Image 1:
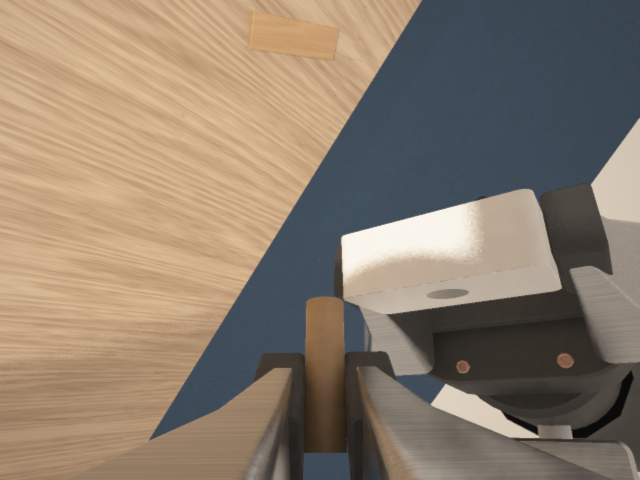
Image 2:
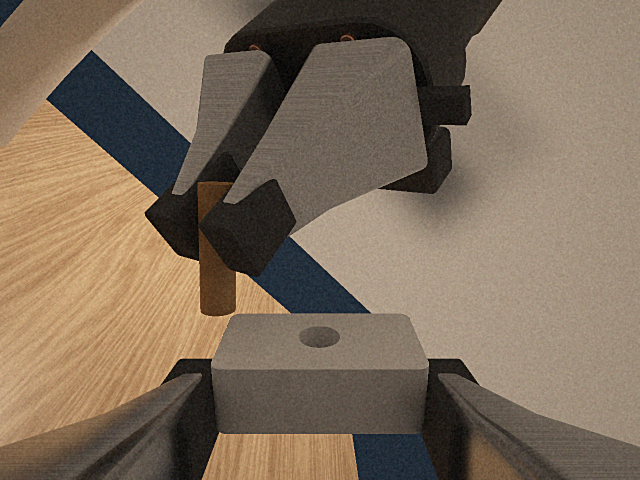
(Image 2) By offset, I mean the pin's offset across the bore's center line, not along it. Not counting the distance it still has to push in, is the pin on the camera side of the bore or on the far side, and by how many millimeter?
On the far side, 17.0 mm.
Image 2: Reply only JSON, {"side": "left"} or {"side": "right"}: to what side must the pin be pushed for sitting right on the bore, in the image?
{"side": "right"}
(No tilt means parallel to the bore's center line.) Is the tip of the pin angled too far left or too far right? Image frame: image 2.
Too far left
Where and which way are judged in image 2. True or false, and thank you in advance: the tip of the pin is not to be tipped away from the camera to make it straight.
False
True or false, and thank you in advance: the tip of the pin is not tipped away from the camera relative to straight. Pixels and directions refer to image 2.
True
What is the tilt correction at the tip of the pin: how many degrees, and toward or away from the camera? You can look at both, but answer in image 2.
5° away from the camera
